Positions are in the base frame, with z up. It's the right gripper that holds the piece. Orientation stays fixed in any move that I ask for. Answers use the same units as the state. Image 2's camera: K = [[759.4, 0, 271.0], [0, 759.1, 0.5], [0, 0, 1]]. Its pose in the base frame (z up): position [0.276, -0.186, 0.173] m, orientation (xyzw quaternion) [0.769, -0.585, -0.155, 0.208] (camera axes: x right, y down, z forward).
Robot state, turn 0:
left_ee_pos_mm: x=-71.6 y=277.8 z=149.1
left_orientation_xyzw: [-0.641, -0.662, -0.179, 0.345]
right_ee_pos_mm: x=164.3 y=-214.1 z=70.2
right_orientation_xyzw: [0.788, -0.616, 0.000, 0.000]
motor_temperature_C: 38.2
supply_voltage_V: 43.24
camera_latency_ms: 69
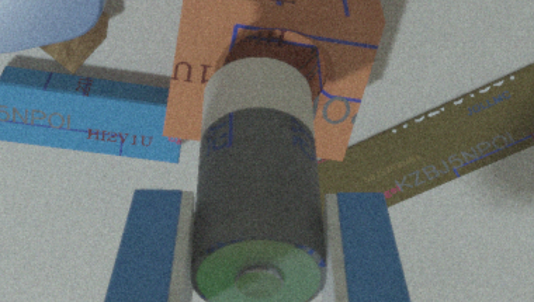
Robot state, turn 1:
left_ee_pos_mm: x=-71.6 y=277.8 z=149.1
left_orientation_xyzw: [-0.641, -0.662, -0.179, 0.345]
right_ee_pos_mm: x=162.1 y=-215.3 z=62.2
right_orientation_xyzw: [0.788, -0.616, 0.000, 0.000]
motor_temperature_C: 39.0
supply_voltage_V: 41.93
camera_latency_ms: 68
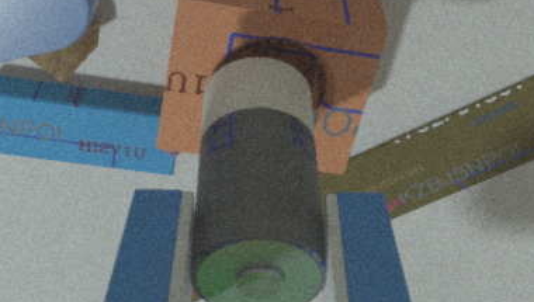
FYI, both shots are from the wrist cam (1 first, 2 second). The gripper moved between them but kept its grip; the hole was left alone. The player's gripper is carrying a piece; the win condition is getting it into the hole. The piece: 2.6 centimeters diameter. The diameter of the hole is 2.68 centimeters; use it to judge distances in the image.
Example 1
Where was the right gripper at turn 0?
x=164.3 y=-214.1 z=70.2
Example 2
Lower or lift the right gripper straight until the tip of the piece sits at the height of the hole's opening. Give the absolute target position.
x=162.1 y=-215.3 z=60.9
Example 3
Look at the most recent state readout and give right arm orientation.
[0.788, -0.616, 0.000, 0.000]
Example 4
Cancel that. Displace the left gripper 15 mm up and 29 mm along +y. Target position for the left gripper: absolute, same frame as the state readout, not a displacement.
x=-71.6 y=306.8 z=164.1
